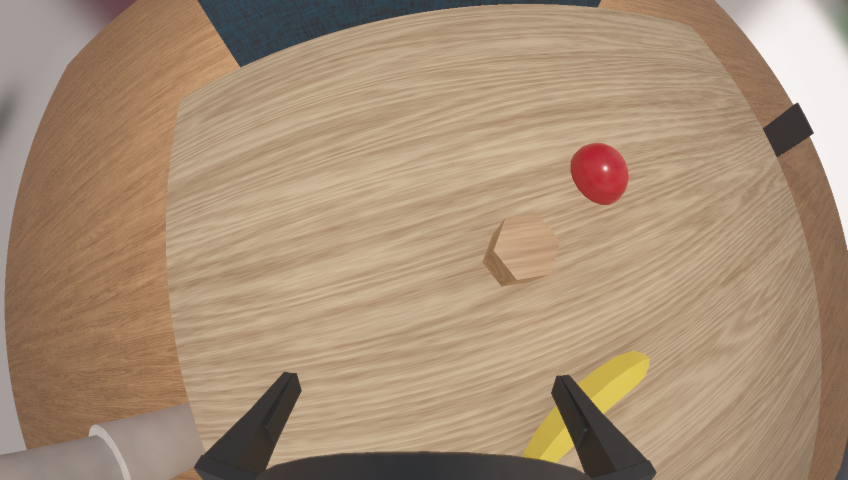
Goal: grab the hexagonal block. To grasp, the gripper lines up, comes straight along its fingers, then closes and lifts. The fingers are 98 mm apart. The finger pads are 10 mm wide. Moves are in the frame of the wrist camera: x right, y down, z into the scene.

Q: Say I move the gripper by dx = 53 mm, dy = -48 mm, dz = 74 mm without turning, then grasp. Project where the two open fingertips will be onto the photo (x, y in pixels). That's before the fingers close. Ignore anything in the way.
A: [432, 252] and [585, 252]

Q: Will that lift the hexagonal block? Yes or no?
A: Yes

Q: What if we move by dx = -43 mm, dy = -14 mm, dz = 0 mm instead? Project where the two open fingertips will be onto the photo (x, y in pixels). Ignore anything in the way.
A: [210, 336] and [444, 358]

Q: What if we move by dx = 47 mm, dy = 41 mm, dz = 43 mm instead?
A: [421, 416] and [587, 402]

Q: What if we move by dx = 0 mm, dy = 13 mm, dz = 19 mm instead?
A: [318, 389] and [533, 392]

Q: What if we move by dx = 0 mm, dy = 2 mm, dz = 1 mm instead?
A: [300, 385] and [552, 387]

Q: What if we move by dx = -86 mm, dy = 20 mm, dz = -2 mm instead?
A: [160, 386] and [332, 431]

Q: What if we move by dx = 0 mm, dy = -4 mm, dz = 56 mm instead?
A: [336, 332] and [514, 334]
